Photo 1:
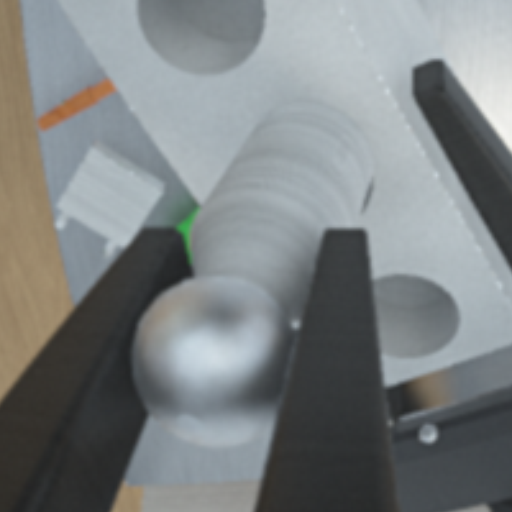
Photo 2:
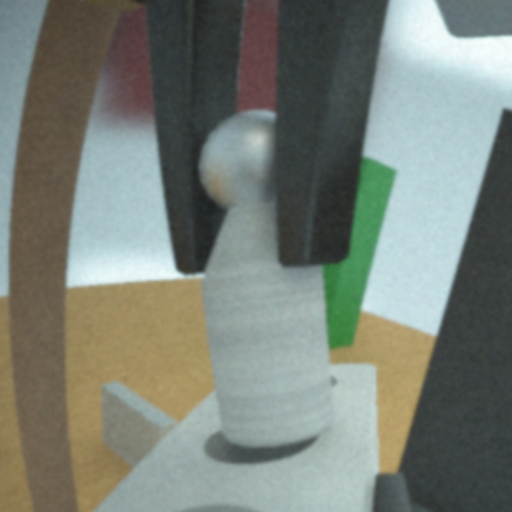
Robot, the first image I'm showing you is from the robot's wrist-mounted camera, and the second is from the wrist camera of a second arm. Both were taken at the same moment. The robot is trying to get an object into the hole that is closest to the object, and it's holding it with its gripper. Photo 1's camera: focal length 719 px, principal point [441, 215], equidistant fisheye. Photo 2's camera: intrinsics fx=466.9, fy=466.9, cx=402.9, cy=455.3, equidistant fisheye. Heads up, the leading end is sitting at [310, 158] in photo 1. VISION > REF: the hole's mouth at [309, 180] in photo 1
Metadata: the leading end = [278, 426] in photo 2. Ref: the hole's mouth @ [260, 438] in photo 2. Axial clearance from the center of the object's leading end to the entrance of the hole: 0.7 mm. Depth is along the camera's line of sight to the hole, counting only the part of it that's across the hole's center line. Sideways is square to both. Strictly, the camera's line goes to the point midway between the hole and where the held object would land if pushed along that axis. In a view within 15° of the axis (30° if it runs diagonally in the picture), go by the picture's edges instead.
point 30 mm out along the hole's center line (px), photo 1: [275, 283]
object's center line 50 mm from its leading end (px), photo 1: [221, 350]
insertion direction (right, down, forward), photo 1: [0.02, -0.54, 0.84]
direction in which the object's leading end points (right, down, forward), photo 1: [0.07, -0.53, 0.85]
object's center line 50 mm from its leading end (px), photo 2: [255, 172]
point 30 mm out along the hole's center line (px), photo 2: [245, 282]
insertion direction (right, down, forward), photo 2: [0.00, 0.90, 0.43]
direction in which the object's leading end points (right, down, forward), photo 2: [0.04, 0.92, 0.40]
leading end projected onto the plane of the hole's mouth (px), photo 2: [279, 429]
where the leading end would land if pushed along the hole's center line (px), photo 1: [311, 156]
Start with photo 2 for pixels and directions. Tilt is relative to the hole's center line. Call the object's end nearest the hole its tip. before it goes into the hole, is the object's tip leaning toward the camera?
yes
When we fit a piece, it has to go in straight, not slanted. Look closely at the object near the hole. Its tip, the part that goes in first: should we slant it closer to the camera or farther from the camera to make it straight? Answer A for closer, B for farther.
B
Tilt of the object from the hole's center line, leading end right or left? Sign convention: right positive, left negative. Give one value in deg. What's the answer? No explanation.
+1
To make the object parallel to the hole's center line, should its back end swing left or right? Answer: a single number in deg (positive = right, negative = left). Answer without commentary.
+1
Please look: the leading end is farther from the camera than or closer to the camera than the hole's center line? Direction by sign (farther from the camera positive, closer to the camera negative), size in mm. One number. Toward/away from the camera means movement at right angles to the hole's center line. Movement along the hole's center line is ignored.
+3
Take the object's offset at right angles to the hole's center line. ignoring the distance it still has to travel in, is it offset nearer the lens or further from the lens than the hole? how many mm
further from the lens, 3 mm
